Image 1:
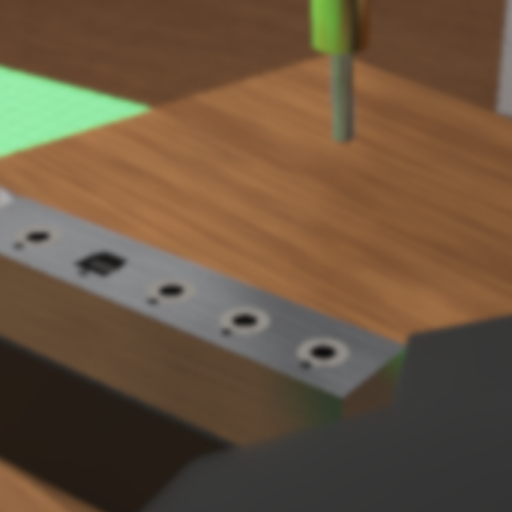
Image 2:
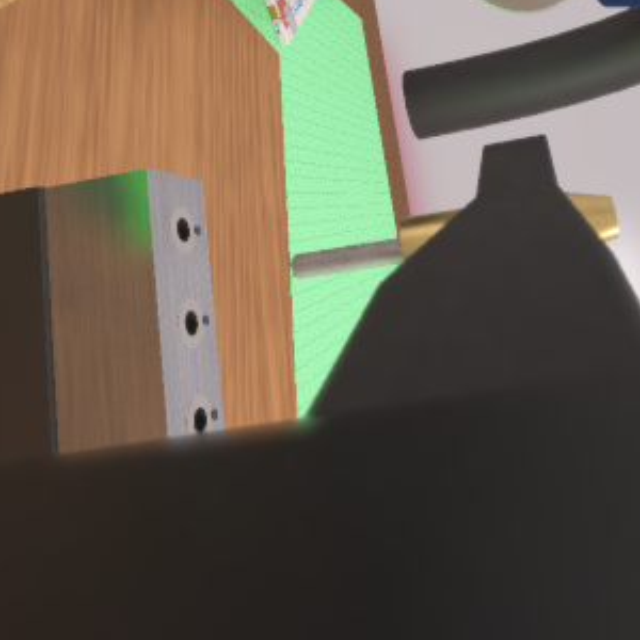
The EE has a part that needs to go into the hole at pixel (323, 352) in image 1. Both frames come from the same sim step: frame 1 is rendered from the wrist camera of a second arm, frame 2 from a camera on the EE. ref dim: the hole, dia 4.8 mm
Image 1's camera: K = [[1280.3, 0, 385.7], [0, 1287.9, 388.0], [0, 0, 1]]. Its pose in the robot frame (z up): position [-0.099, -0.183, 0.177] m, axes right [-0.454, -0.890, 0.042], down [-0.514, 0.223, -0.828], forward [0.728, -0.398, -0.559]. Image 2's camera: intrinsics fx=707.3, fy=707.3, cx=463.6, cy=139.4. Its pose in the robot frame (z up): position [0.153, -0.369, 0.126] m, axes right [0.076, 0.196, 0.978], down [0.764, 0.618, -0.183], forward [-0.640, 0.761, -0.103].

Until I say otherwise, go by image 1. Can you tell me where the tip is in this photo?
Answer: (343,140)
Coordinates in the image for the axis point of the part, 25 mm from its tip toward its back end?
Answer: (341,2)
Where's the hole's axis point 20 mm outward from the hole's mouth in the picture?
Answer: (324,251)
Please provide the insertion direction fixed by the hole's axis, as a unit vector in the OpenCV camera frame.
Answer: [-0.04, 0.83, 0.56]
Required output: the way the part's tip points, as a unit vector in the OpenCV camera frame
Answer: [0.00, 0.81, 0.59]
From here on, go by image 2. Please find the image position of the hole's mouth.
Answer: (183,229)
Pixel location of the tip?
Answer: (293,267)
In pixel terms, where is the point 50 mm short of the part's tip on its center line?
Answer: (612,217)
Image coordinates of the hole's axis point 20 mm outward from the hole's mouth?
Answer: (281,212)
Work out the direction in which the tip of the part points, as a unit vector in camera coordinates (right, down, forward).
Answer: [-0.99, 0.16, 0.05]
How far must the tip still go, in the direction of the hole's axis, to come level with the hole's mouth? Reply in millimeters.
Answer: 29.4 mm
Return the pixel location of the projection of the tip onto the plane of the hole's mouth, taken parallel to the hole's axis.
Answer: (118,297)
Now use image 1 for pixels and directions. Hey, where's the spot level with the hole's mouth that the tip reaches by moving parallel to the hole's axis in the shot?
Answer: (339,283)
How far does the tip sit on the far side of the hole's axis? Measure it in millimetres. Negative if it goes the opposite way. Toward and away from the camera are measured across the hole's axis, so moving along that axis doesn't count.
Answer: +24.6
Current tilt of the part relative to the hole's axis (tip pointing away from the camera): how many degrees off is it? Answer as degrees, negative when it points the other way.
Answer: +2.1
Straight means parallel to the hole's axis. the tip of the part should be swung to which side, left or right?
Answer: left
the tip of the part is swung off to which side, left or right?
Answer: right
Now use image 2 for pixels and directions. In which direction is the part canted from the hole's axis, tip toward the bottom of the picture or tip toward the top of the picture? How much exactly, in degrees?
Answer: up, 1.0°
